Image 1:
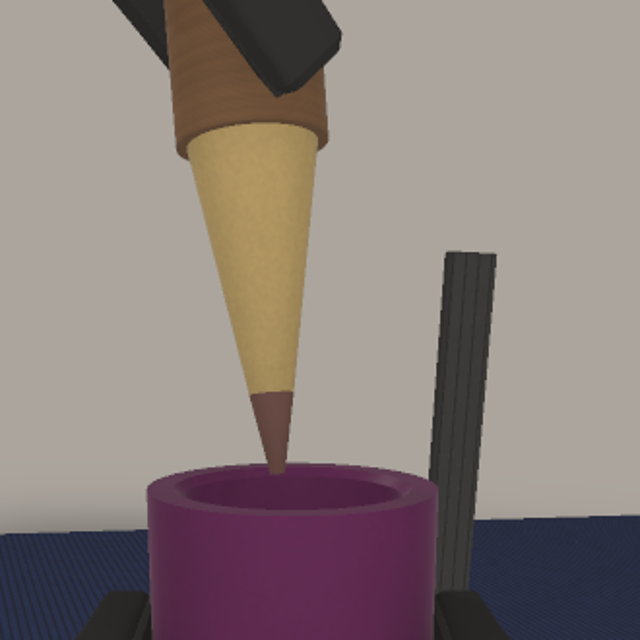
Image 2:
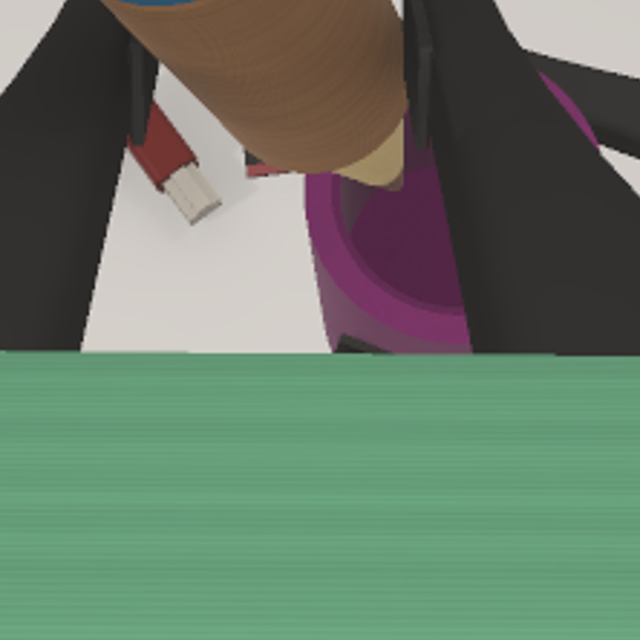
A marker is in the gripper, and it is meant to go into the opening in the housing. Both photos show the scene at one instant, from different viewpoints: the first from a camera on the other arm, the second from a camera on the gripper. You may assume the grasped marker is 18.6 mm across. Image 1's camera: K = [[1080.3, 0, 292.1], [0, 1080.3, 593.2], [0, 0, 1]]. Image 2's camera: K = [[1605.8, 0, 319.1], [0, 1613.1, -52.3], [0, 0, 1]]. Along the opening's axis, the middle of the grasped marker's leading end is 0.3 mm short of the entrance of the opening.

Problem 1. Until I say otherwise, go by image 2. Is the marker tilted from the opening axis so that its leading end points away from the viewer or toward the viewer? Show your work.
Leading end at [395, 183]
50 mm back along its center line: [288, 37]
If it were straight, that would be at [400, 28]
The difference has a component of 16.9 px toward the viewer
At about 11.02 px/mm, that's 16.9 / 11.02 = 1.5 mm
Its tail end leans asin(1.5 / 50) = 2° that way, so its leading end points away from the viewer
Answer: Away

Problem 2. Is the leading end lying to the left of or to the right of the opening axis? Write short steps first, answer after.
Leading end at [395, 183], opening at [455, 189]
Gap along the axis ≈ 0.3 mm
Pushed straight in, it lands at [395, 184]
Its miss has a component of 60.5 px to the left
Scale that way ≈ 8.81 px/mm
Offset = 60.5 / 8.81 = 6.9 mm
Answer: Left

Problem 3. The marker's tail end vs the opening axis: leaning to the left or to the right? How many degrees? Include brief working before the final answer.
Leading end at [395, 183]
50 mm back along its center line: [288, 37]
If it were straight, that would be at [400, 28]
The difference has a component of 110.7 px to the left
At about 11.66 px/mm, that's 110.7 / 11.66 = 9.5 mm
Its tail end leans asin(9.5 / 50) = 11° that way, so its leading end points to the right
Answer: Left, 11°

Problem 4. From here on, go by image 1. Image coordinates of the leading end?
[277, 473]

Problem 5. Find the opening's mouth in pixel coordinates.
[292, 486]

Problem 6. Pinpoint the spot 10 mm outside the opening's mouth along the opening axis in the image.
[292, 401]

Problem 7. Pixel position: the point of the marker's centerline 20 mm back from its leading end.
[265, 311]

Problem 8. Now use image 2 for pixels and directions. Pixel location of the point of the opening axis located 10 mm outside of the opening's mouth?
[459, 165]

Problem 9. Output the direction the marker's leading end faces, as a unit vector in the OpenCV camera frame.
[0.23, 0.38, 0.90]

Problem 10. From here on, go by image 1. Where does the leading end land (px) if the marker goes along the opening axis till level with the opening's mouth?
[277, 476]
